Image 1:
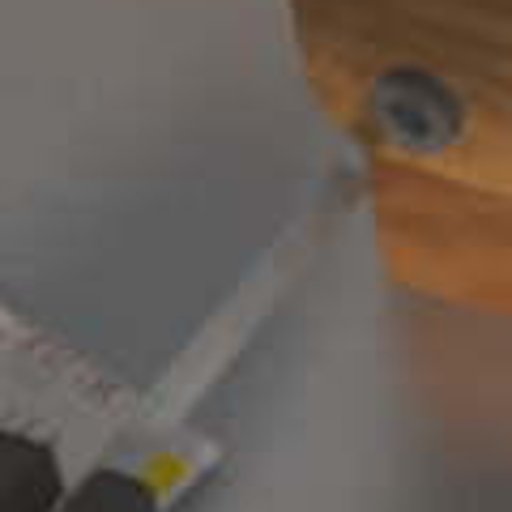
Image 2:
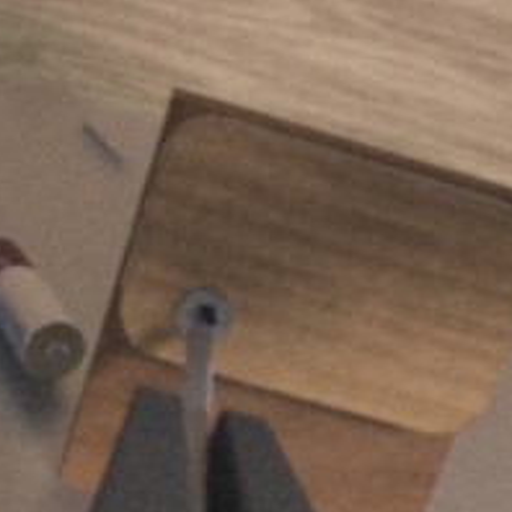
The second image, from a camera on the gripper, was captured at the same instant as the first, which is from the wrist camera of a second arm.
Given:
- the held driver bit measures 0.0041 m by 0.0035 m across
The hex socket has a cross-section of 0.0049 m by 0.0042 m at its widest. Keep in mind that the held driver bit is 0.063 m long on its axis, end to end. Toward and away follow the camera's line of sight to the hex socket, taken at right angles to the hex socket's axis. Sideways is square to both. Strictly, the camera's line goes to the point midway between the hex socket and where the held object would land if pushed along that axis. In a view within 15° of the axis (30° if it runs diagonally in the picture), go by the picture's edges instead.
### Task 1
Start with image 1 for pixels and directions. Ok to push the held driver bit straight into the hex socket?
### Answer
No. Tilt the held driver bit's rear end 3 degrees right, pivoting on its tip. Move the held driver bit 0.9 mm right. Then slide it straight in.
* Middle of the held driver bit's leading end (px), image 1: (351, 179)
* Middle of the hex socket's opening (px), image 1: (408, 120)
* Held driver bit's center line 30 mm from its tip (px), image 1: (151, 422)
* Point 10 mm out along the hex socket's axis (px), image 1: (353, 194)
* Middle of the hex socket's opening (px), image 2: (204, 317)
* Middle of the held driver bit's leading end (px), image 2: (200, 334)
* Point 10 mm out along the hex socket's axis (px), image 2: (206, 339)
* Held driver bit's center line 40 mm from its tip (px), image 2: (193, 449)
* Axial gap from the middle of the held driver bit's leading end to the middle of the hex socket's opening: 8.6 mm
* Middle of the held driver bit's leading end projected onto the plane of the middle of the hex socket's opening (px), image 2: (198, 315)
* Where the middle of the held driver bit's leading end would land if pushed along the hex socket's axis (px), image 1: (398, 116)
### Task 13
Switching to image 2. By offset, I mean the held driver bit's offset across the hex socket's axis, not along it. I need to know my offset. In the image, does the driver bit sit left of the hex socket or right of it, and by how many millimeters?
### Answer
Left of it, 0.9 mm
